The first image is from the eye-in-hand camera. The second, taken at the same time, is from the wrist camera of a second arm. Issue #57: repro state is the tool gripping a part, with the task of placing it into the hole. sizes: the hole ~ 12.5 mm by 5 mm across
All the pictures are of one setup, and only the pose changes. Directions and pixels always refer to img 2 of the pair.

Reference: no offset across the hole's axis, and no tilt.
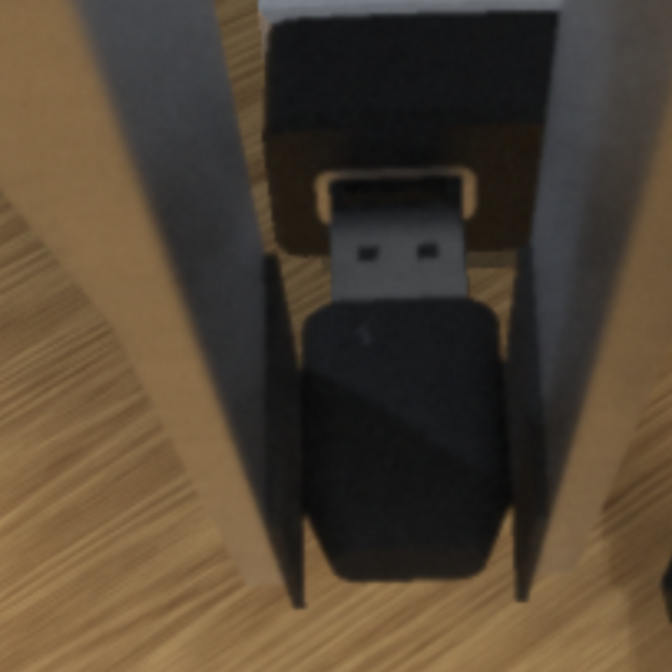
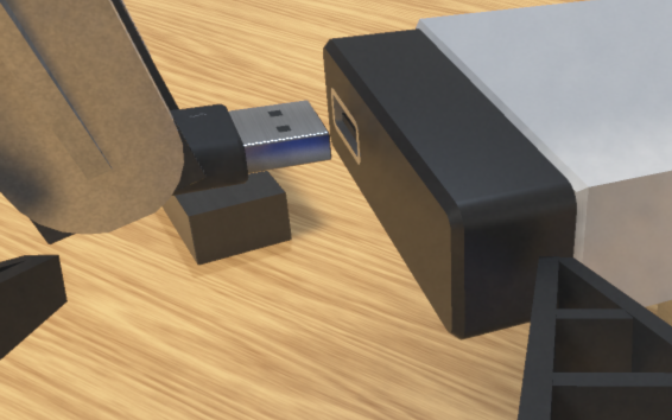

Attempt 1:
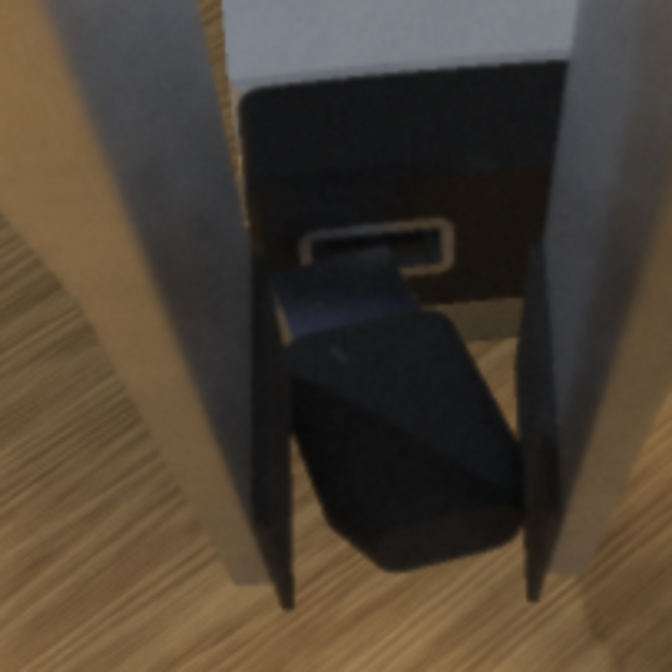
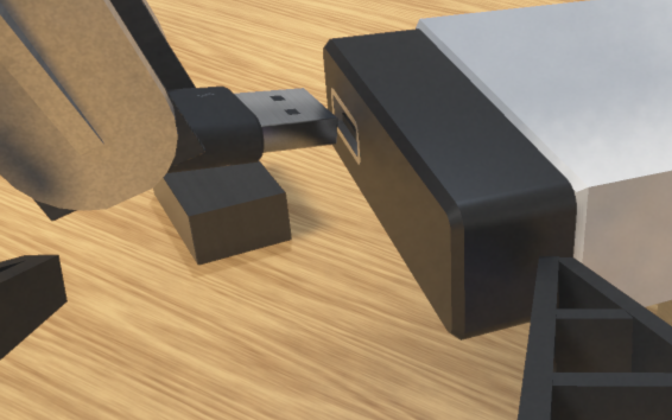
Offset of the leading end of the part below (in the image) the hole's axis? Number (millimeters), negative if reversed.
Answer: -2

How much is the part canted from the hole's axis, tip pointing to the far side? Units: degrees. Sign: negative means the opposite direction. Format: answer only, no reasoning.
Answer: 13

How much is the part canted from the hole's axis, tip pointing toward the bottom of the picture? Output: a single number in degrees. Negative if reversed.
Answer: 3

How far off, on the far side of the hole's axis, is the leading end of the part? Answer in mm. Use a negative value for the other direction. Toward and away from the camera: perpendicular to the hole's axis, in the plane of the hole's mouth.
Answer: 5

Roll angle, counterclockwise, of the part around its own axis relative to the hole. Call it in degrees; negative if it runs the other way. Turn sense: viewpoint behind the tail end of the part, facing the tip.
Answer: 0

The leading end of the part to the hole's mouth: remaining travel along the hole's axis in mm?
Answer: 2 mm

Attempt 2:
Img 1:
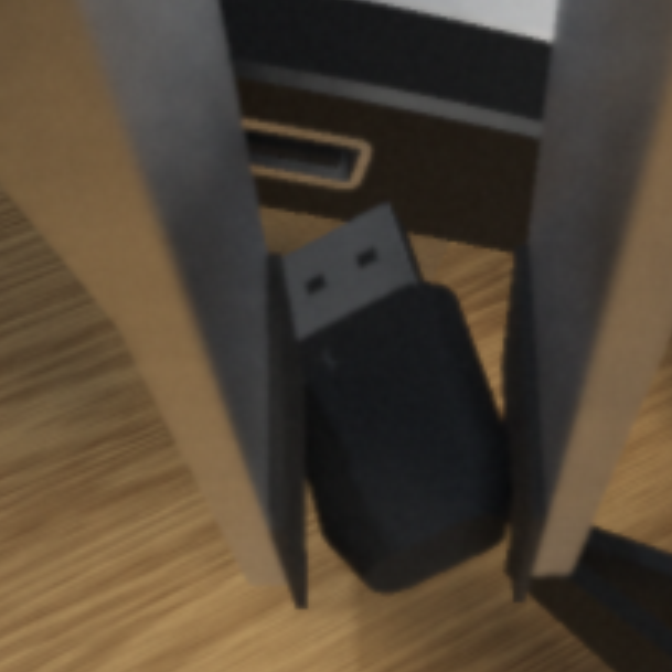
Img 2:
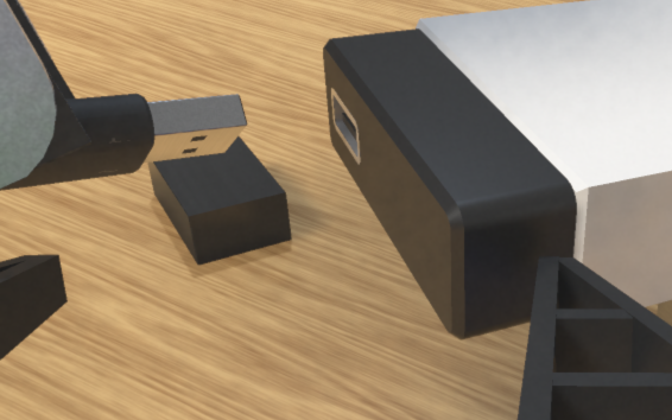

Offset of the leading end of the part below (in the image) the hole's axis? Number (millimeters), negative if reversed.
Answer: -3

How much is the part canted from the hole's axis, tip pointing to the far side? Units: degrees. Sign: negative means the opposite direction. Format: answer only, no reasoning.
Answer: 12

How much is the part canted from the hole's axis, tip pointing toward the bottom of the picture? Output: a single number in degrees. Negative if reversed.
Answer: 2

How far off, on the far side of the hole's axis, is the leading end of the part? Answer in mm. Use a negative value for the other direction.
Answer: -5

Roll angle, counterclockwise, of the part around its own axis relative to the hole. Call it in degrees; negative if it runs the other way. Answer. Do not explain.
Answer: 42

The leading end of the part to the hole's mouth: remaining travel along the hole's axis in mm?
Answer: 16 mm

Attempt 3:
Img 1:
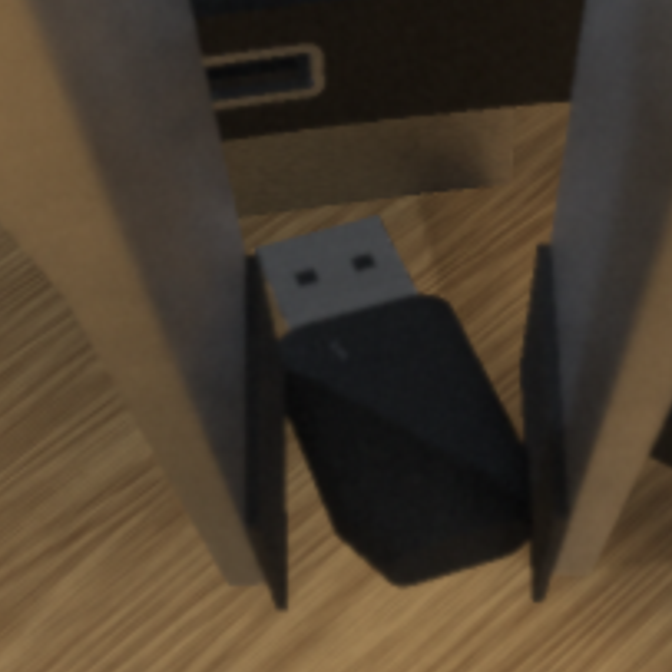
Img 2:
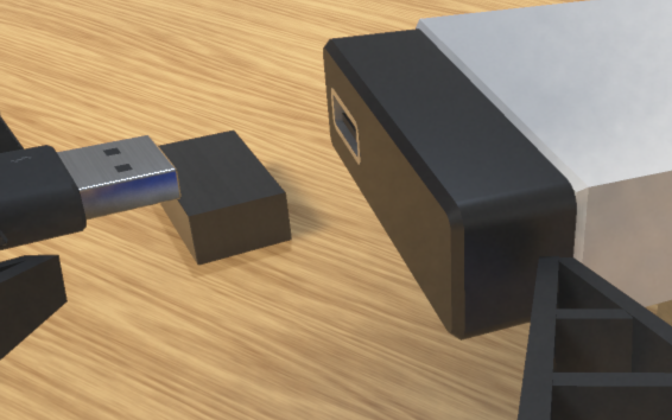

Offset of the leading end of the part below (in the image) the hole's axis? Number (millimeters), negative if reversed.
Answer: 2

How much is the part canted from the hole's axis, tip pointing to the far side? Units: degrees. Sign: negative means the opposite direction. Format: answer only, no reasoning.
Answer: 10

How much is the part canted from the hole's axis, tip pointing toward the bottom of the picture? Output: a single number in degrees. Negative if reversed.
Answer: -3

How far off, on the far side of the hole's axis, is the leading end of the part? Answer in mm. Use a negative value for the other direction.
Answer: -3

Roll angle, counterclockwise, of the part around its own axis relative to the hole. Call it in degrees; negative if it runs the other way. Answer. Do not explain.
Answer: 1

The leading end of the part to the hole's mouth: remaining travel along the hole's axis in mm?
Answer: 26 mm
